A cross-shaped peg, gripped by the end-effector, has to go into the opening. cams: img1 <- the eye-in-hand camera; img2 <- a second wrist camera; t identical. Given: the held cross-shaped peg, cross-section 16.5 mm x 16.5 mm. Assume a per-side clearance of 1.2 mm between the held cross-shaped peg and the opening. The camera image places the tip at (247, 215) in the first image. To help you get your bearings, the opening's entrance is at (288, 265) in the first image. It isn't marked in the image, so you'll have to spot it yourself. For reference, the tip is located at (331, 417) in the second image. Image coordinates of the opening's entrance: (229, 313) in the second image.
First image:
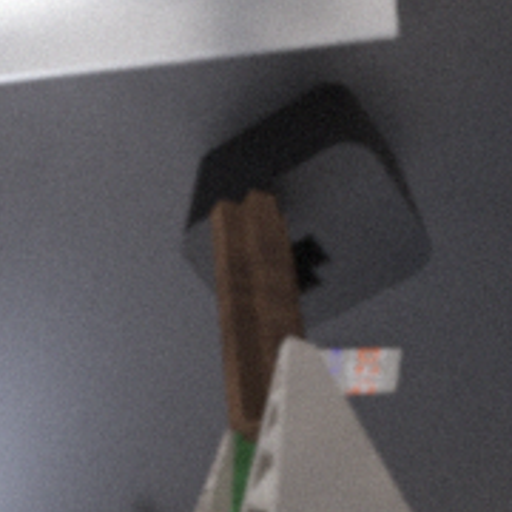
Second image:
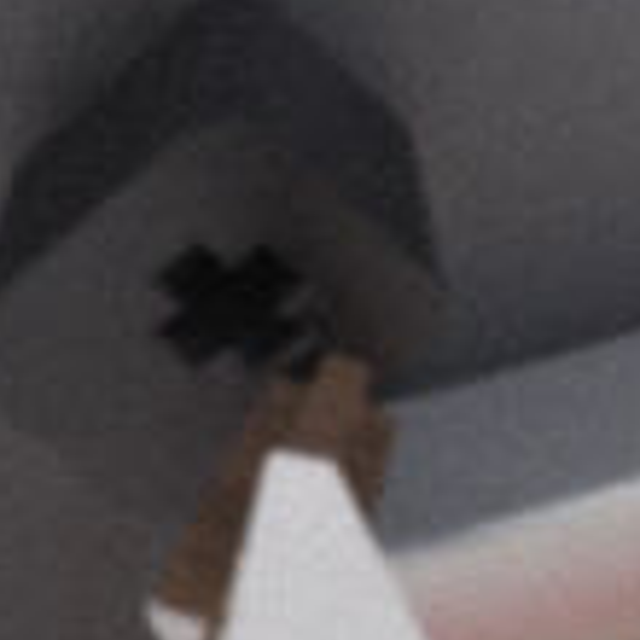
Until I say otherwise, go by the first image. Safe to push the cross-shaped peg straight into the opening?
No. Tilt the cross-shaped peg's tail end 7° left and 21° towards the camera, pivoting on its tip. Twist it 31° clockwise, as seen from its tail end. Move the cross-shaped peg 9.7 mm right and 16.2 mm away from the camera. Then push it straight in.

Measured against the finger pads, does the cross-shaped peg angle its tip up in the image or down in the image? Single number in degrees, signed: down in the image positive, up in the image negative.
-15
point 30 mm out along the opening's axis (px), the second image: (223, 473)
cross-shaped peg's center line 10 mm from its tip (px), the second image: (319, 445)
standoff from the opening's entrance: 3.1 mm
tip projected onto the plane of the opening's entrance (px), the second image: (330, 402)
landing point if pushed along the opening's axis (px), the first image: (248, 208)

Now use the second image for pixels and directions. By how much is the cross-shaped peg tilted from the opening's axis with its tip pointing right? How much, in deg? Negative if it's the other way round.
10

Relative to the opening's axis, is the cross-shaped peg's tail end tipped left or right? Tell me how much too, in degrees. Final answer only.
10° left
